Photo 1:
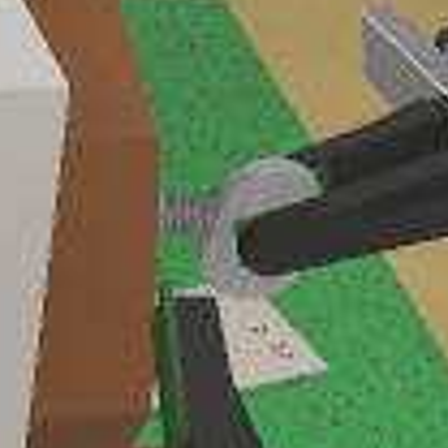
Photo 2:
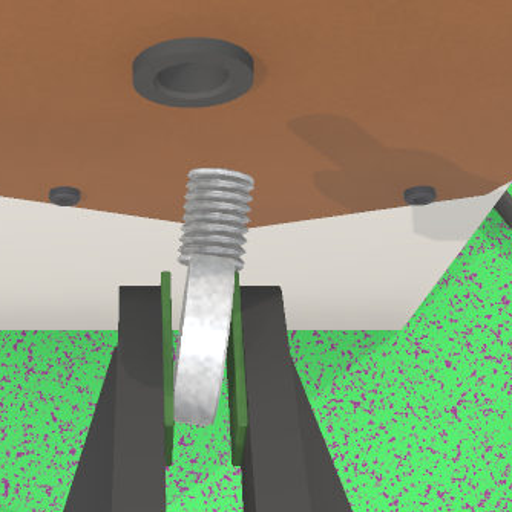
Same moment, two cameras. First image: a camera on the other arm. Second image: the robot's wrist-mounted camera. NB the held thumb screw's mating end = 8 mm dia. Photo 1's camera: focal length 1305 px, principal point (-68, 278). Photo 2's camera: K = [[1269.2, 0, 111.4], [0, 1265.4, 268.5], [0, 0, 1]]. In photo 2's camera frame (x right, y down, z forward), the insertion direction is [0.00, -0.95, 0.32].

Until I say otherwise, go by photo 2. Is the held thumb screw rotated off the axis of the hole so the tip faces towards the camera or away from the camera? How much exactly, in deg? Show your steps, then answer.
If it were straight, the held thumb screw would be seen about 67° from end-on
It's seen about 77° from end-on
Its rear end leans 77 - 67 = 10° away from the camera, so its tip points towards the camera
Final answer: Towards, 10°
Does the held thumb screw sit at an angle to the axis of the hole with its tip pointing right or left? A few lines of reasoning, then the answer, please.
Tip at (221, 175)
20 mm back along its center line: (199, 345)
If it were straight, that would be at (225, 341)
The difference has a component of 26.0 px left
At about 8.9 px/mm, that's 26.0 / 8.9 = 2.9 mm
Its rear end leans asin(2.9 / 20) = 8° that way, so its tip points right
Final answer: Right
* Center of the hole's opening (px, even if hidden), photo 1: (91, 222)
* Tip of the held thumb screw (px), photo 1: (153, 210)
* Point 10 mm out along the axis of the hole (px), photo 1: (147, 219)
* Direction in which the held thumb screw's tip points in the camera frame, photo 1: [-0.97, -0.17, -0.16]
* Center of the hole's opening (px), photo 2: (193, 81)
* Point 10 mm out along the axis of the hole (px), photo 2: (194, 158)
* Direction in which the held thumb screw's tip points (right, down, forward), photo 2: [0.13, -0.98, 0.14]
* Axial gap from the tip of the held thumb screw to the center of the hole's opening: 12.1 mm
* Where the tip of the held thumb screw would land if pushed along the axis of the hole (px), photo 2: (218, 82)
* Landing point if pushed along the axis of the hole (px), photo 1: (85, 213)
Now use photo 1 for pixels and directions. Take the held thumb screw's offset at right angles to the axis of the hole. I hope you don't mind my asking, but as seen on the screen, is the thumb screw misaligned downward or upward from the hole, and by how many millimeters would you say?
Upward, 1.5 mm
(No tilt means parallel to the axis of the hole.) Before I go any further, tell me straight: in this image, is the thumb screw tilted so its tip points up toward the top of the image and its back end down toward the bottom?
Yes
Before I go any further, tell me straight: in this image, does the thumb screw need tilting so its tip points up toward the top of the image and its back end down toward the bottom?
No
